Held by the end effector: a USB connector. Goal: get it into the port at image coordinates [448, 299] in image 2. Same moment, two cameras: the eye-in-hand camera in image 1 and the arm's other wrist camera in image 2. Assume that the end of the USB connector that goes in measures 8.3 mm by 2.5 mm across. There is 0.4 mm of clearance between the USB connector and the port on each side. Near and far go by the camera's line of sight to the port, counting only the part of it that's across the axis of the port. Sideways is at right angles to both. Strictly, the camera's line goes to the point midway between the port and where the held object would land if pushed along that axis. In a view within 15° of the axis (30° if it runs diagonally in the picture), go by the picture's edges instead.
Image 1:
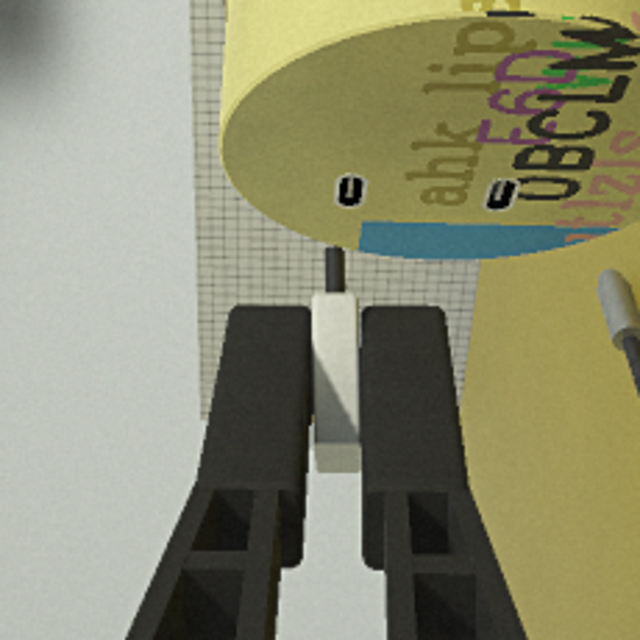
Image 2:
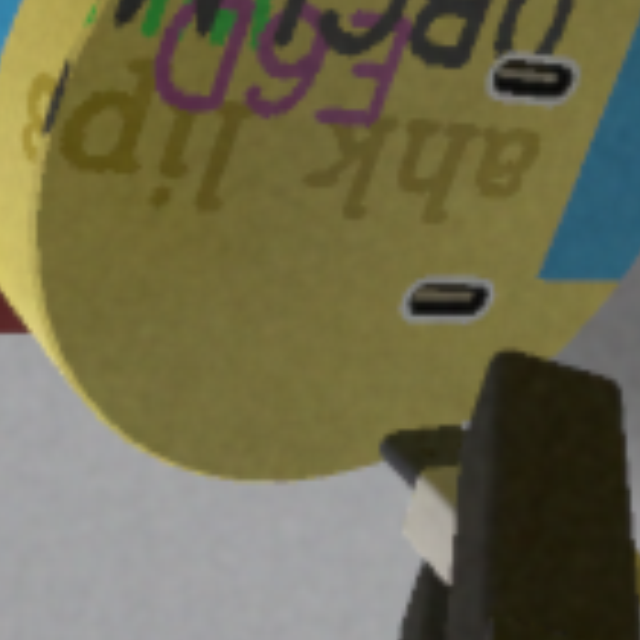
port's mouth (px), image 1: [350, 191]
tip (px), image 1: [335, 258]
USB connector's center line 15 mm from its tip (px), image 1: [337, 375]
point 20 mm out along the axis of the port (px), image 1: [352, 324]
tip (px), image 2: [420, 439]
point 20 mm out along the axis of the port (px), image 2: [584, 427]
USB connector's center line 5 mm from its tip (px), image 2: [456, 476]
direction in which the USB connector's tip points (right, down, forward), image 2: [-0.54, -0.37, 0.75]
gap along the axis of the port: 17 mm
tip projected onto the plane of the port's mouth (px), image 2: [315, 327]
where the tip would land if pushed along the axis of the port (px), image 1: [334, 144]
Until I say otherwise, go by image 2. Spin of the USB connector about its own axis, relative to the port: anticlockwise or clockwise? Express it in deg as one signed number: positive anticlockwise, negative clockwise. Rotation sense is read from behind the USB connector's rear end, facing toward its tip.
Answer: 4.1
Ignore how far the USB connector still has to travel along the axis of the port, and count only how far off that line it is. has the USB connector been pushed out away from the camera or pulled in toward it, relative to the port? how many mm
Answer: pulled in toward the camera, 10 mm
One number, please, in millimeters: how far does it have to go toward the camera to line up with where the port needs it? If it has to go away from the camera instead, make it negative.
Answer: -10 mm
